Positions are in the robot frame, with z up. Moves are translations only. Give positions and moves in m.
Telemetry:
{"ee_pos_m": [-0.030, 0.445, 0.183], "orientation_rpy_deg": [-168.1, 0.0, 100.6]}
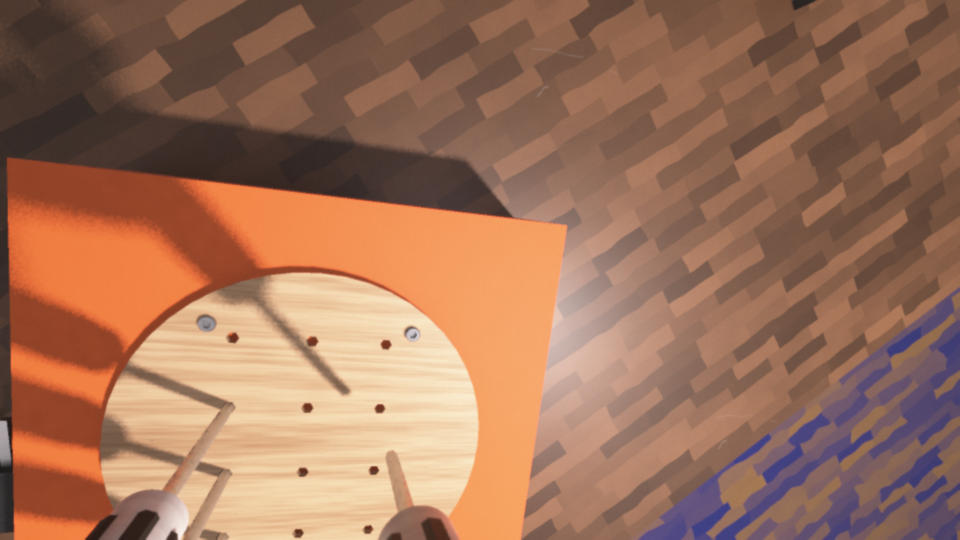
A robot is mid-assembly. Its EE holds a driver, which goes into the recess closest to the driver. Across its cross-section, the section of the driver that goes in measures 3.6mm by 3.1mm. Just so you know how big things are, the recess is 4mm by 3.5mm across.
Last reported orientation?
[-168.1, 0.0, 100.6]
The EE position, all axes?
[-0.030, 0.445, 0.183]
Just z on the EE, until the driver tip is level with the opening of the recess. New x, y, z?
[-0.030, 0.445, 0.156]
